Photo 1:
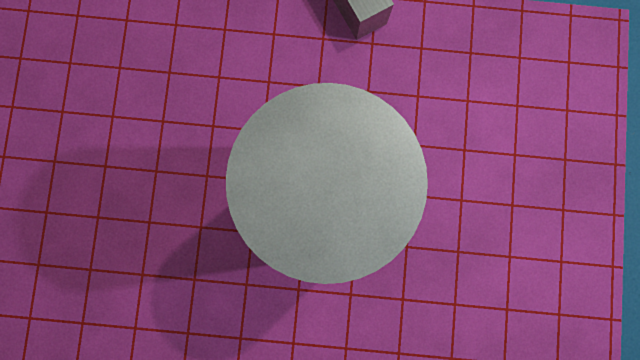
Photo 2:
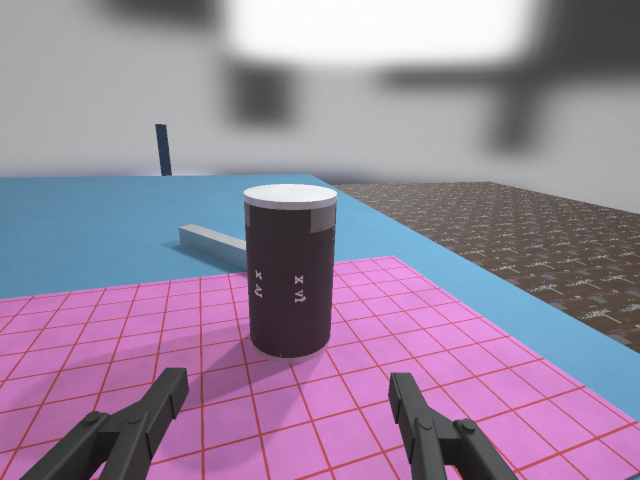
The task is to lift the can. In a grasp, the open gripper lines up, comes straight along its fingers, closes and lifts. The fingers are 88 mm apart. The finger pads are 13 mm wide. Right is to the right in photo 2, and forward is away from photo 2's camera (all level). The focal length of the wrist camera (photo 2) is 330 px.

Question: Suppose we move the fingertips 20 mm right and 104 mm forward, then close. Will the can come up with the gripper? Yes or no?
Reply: No

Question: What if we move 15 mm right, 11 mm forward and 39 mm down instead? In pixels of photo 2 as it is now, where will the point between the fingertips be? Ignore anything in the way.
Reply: [320, 427]

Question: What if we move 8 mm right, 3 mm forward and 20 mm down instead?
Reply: [305, 411]
